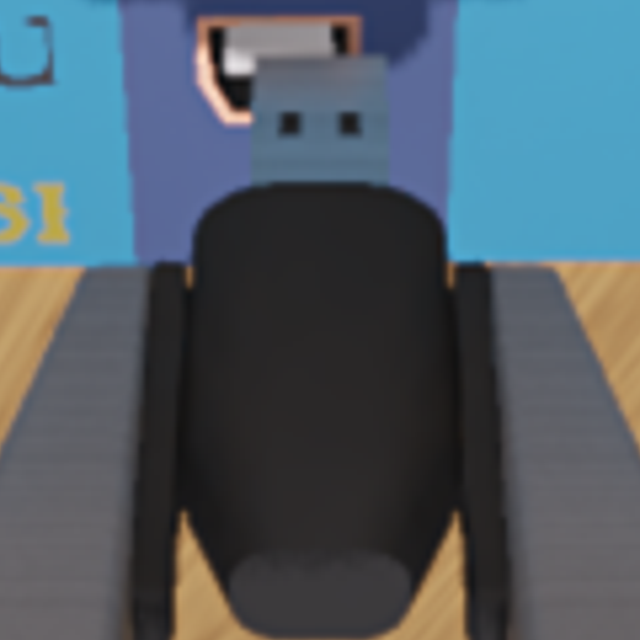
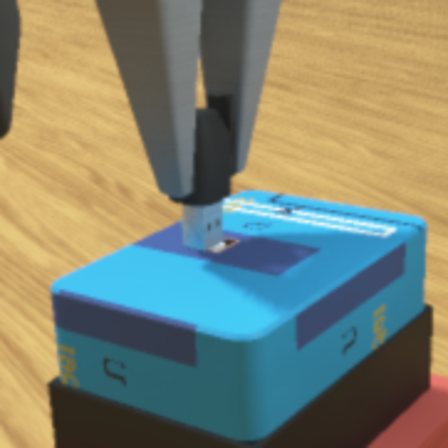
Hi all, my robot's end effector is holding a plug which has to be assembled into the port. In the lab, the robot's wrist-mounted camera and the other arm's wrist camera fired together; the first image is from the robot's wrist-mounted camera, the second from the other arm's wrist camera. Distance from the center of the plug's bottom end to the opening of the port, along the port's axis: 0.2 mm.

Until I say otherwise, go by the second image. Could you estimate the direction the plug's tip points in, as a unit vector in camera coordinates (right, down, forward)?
[0.04, 0.93, 0.38]

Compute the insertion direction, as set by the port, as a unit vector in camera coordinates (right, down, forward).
[0.05, 0.92, 0.39]

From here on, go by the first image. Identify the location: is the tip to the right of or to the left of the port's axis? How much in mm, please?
right, 2.4 mm

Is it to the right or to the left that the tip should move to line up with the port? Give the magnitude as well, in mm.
left, 2.4 mm

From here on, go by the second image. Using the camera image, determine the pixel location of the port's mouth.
(214, 243)

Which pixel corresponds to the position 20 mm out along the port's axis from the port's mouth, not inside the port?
(210, 164)

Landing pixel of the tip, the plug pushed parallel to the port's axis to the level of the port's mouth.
(202, 245)

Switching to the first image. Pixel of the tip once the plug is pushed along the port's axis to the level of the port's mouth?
(319, 91)

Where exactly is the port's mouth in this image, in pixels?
(279, 69)

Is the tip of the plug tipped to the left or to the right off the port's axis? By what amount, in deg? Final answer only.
right, 1 degree

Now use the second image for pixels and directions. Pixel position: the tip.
(202, 244)

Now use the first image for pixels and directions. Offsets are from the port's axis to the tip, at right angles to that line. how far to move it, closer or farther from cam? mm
closer, 1.9 mm

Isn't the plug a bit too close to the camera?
No

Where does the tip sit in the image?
(319, 93)

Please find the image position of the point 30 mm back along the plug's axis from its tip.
(319, 543)
